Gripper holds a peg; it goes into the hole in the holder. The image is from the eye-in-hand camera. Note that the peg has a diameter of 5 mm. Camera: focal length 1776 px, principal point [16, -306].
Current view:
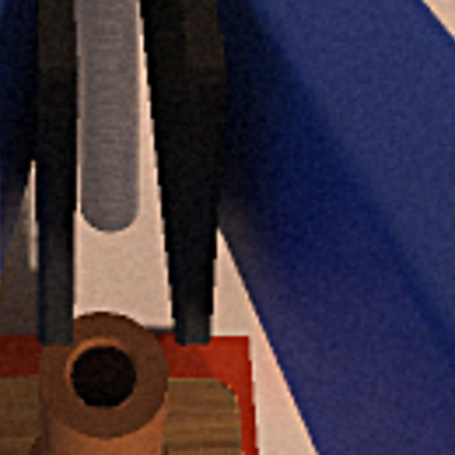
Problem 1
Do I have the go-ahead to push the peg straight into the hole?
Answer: Yes. It's lined up and straight, so slide it straight in.
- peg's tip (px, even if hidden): [109, 209]
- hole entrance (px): [103, 373]
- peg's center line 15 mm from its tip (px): [107, 111]
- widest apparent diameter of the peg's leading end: 42 px
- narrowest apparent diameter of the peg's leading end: 38 px
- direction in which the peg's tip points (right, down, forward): [0.05, 0.71, 0.70]
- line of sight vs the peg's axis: 29°
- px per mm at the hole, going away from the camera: 10.1
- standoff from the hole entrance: 30.9 mm
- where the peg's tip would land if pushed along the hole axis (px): [103, 374]
